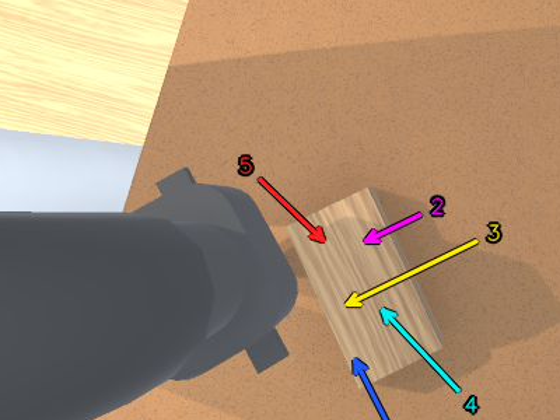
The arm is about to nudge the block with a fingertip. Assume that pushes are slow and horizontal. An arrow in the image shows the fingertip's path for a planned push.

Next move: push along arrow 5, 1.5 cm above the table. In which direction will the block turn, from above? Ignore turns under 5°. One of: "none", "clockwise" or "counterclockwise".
none
